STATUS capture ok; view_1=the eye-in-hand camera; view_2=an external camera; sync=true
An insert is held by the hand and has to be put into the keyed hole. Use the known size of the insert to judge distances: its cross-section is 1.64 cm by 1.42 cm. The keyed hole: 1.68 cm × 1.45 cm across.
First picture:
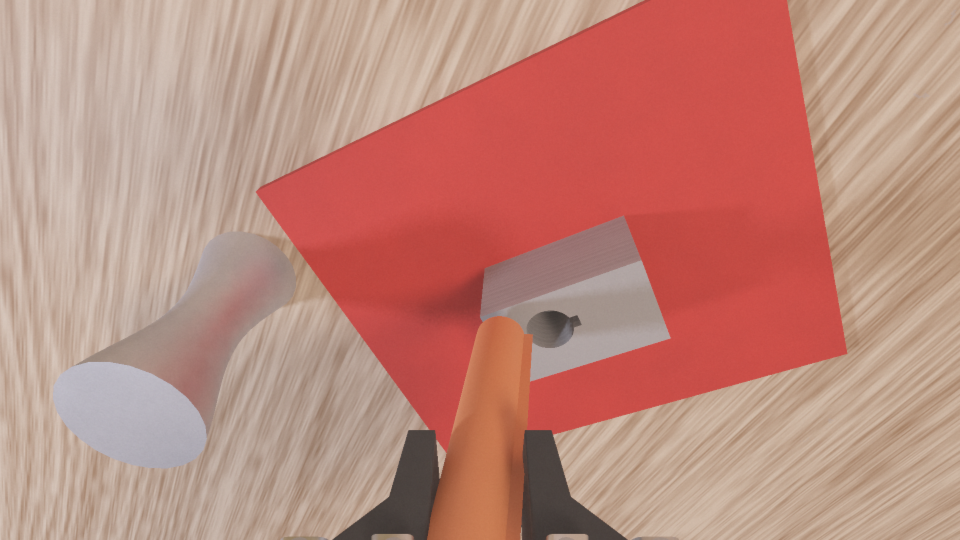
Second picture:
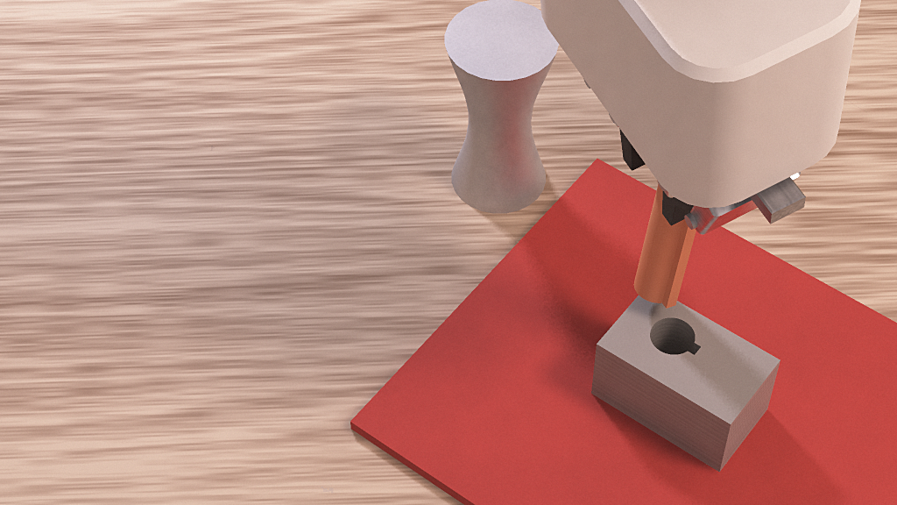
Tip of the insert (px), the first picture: (500, 335)
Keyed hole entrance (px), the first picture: (550, 329)
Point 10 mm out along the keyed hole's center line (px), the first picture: (551, 350)
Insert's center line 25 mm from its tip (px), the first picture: (492, 385)
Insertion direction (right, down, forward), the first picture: [0.06, -0.52, 0.85]
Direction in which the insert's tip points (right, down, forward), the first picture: [0.12, -0.39, 0.91]
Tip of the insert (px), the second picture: (655, 289)
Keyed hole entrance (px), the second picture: (672, 336)
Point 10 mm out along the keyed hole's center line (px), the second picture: (675, 317)
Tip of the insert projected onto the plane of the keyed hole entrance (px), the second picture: (653, 300)
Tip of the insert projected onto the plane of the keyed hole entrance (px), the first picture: (501, 323)

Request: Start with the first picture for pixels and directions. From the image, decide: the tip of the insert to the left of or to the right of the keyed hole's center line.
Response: Left

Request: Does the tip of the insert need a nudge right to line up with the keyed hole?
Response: Yes

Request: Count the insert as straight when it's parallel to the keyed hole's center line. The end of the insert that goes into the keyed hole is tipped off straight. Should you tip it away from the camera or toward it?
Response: toward

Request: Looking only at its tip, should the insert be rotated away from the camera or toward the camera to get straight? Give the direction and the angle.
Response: Toward the camera, 8.5°

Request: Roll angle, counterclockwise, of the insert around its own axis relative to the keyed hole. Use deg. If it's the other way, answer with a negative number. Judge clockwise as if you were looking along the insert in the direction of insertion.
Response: -25.8

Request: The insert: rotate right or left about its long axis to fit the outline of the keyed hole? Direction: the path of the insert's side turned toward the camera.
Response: Left

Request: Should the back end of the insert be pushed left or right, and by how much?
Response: Right, 3.1°

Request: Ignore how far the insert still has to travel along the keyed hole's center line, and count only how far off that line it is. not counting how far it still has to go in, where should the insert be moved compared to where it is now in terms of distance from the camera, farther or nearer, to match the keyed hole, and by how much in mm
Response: farther, 2.8 mm

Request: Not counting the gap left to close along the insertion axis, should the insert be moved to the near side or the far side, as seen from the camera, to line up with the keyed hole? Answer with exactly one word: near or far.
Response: far
